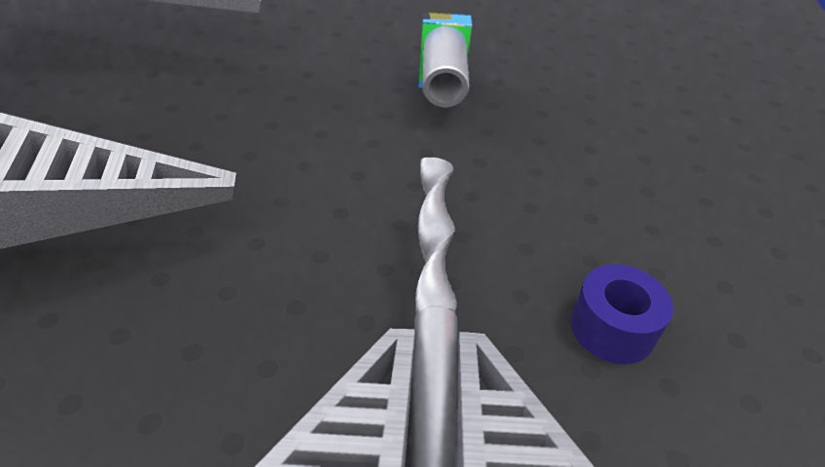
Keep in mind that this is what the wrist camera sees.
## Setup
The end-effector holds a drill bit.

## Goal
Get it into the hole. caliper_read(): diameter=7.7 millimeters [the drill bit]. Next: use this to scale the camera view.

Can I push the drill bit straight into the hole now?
No. Swing the drill bit's tail end 2 degrees closer to the camera, pivoting on its leading end. Move the drill bit 2.4 mm right and 4.8 mm farther from the camera. Then slide it straight in.
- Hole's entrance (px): (445, 88)
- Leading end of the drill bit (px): (436, 164)
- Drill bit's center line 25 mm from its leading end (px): (436, 242)
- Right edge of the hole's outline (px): (462, 87)
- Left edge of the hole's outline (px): (428, 88)
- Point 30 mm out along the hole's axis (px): (446, 149)
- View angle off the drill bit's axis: 39 degrees
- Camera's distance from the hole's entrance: 17.5 cm
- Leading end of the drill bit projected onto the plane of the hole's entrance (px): (437, 73)
